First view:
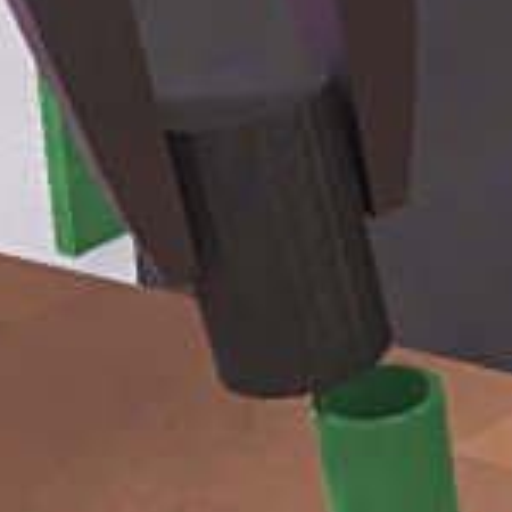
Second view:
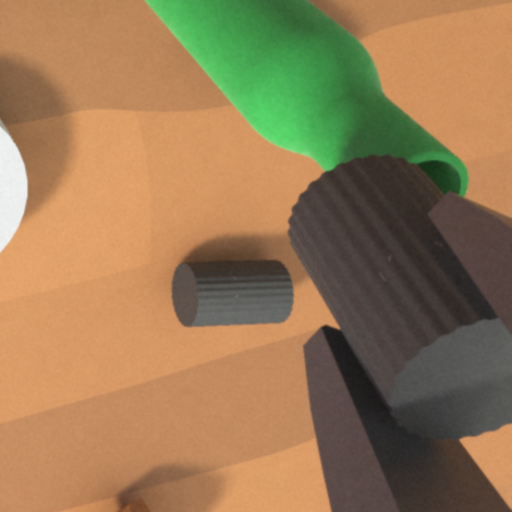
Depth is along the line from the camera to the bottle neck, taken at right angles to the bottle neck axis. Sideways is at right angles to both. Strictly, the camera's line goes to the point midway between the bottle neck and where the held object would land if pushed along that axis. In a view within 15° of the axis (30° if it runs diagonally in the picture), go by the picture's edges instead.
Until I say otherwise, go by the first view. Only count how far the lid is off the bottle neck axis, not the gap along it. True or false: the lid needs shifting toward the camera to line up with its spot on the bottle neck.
True

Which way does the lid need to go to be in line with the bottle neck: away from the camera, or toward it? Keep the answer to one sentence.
It needs to go toward the camera.

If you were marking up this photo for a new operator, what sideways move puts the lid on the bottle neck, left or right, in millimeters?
Right, 7 mm

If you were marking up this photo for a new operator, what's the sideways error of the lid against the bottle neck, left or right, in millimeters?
Left, 7 mm

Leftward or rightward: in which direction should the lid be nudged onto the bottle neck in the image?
Rightward

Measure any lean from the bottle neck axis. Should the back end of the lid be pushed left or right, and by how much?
Right, 5°

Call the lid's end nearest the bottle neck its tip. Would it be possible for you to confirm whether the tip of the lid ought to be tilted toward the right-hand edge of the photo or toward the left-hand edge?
It ought to be tilted toward the left-hand edge.

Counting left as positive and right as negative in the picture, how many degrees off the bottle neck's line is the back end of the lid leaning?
5°
